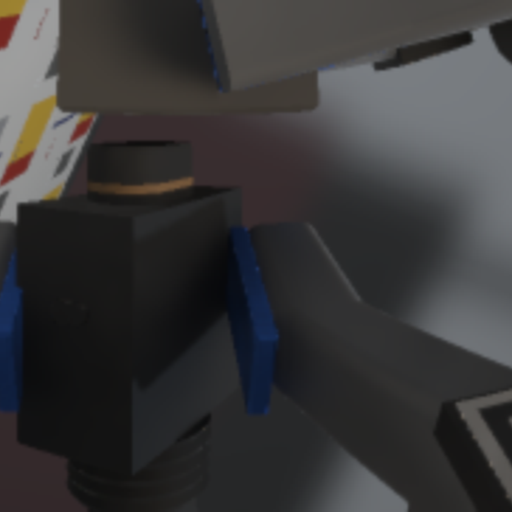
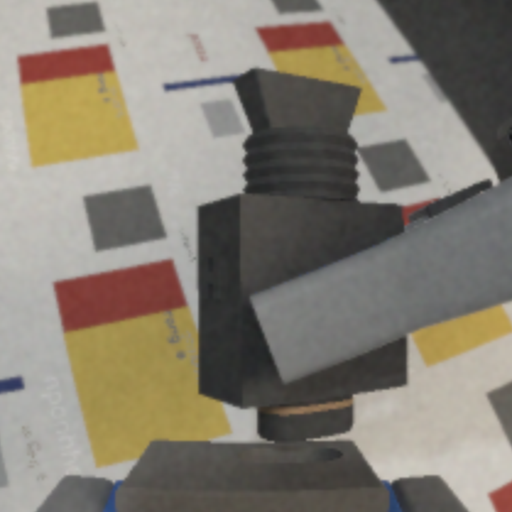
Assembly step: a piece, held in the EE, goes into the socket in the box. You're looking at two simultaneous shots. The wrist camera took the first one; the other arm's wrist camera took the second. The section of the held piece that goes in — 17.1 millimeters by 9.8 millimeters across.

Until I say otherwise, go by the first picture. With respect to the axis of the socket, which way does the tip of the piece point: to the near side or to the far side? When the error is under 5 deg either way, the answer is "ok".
ok
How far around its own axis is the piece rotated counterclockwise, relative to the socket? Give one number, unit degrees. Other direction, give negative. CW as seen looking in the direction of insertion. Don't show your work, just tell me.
29
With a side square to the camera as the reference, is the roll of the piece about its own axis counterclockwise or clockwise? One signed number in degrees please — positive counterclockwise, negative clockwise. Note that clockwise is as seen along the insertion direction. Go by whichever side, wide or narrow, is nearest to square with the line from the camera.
28
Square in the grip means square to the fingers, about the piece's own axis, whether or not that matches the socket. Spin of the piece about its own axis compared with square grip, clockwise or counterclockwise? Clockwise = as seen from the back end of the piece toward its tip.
Counterclockwise
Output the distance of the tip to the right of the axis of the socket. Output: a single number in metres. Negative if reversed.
-0.0001
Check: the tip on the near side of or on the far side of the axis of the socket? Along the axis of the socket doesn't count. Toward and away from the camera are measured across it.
Near side
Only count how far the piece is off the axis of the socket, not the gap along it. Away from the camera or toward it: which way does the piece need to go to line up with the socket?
away
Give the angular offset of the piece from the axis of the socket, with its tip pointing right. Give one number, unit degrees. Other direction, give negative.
0
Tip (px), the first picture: (141, 143)
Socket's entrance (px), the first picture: (143, 114)
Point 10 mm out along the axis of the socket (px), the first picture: (142, 188)
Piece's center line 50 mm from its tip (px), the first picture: (138, 487)
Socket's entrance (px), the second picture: (290, 454)
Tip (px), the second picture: (305, 432)
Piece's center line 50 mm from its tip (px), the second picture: (300, 137)
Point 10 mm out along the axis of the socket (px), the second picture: (290, 397)
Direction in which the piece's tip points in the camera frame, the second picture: [0.01, 0.98, -0.21]
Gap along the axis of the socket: 0.0038 m
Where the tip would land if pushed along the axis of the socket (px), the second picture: (305, 454)
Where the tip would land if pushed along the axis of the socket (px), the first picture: (142, 114)
